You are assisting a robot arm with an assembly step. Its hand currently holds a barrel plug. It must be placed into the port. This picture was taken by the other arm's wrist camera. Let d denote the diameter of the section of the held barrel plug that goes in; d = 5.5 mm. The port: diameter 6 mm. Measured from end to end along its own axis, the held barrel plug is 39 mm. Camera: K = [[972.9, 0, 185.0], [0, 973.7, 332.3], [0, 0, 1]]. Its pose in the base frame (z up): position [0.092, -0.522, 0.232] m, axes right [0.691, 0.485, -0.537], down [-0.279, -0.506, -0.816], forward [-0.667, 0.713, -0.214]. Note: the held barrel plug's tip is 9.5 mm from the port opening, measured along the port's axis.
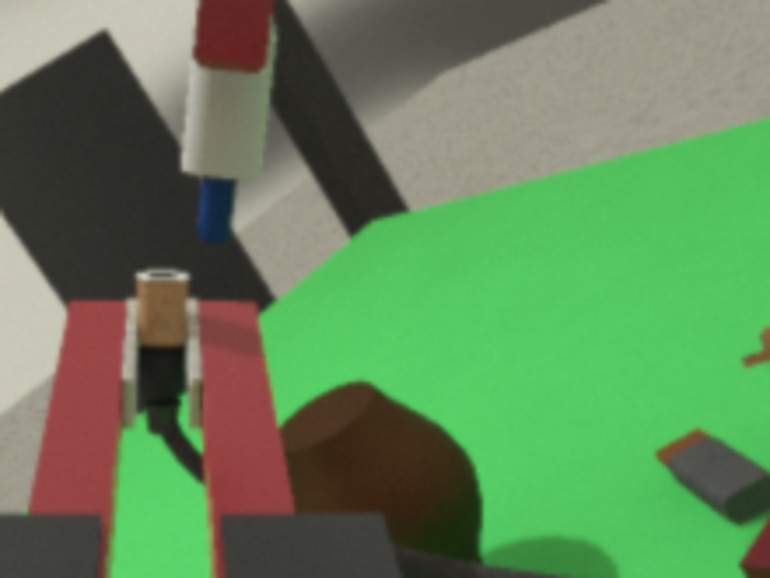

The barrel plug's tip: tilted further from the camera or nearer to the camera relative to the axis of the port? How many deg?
Unclear from this view: somewhere between 14° nearer and 14° further. I'd look again from closer, or from another side.
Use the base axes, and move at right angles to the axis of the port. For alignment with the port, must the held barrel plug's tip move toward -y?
no
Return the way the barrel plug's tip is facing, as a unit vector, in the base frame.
[-0.51, -0.34, -0.79]
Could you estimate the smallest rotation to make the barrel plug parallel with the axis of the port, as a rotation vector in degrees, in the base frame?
[1, -5, 1]
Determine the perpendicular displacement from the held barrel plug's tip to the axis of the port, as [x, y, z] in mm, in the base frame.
[-18.5, 13.4, 4.2]
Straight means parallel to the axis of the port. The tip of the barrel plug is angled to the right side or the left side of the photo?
It is angled to the left side.
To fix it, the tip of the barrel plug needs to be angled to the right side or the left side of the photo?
It needs to be angled to the right side.
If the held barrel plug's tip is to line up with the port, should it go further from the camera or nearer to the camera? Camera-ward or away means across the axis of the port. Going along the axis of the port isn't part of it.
further
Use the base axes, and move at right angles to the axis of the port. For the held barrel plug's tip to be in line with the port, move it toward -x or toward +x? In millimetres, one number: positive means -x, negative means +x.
18
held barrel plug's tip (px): [213, 242]
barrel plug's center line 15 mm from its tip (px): [223, 147]
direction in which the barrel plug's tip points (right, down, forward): [-0.10, 0.96, 0.27]
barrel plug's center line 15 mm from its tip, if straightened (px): [215, 146]
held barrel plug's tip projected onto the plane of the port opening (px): [212, 300]
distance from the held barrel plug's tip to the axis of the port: 23 mm
